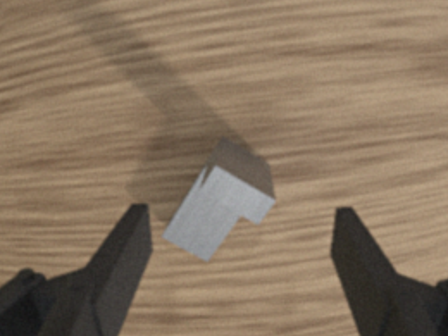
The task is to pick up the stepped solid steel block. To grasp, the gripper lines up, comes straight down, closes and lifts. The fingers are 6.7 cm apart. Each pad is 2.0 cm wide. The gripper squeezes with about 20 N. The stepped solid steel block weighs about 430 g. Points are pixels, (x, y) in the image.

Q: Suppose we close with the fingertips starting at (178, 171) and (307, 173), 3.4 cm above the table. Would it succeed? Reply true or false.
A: true
